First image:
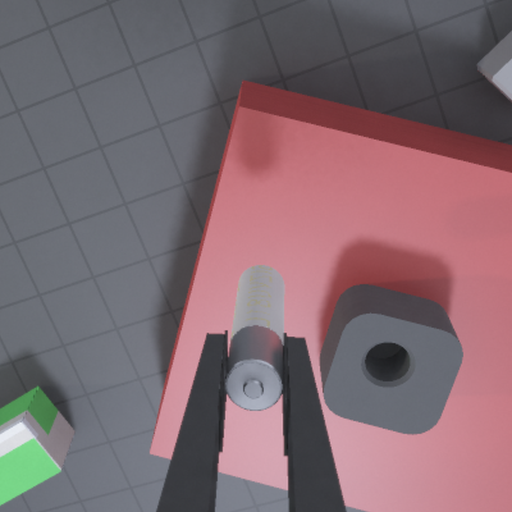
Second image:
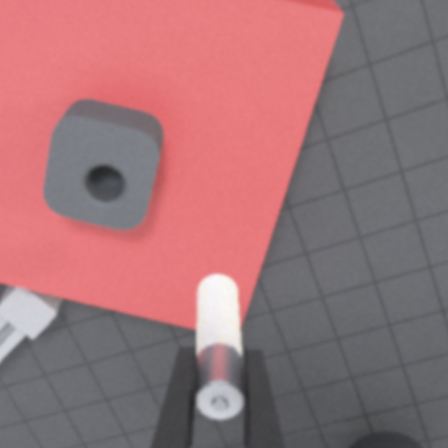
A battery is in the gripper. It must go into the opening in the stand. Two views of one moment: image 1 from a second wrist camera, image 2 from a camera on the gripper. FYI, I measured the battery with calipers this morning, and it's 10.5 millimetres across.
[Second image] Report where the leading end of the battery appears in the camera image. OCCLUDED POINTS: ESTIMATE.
(217, 291)

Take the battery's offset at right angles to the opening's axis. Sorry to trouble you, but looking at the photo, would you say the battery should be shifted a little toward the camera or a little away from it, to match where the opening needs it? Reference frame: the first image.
away

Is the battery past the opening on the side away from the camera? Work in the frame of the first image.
No

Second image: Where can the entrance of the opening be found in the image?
(104, 185)

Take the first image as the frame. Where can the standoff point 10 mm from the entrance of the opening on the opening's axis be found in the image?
(394, 386)

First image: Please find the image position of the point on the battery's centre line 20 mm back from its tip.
(258, 325)

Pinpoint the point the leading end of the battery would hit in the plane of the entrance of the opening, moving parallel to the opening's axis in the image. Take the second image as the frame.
(218, 269)

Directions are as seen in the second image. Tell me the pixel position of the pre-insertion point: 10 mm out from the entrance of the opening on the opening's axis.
(97, 200)

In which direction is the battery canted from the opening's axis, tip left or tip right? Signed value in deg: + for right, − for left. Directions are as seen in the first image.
1

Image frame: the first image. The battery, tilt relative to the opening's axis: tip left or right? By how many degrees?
1° right

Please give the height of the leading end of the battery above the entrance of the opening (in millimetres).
12

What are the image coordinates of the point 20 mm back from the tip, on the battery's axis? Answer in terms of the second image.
(218, 335)

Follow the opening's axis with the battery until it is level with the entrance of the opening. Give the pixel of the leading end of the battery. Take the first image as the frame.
(261, 265)

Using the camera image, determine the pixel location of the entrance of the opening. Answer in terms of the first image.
(388, 364)

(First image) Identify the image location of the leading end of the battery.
(261, 285)
